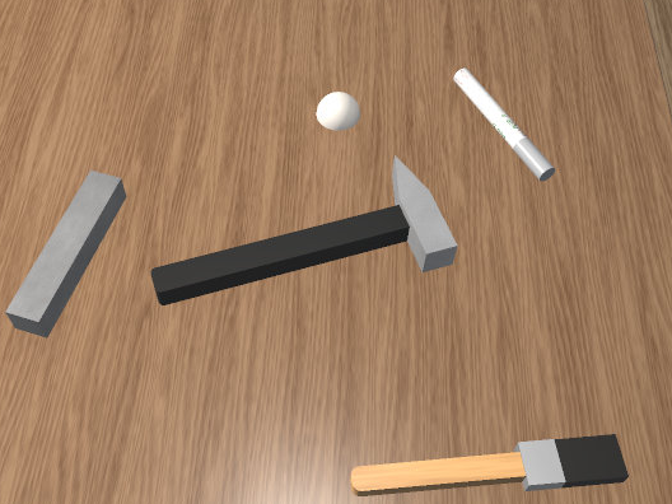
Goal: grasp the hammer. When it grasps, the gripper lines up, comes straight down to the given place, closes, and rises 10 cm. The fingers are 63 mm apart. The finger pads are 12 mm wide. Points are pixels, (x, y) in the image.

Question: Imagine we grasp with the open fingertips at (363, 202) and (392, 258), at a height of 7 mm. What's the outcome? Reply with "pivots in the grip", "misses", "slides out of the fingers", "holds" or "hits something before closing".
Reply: holds
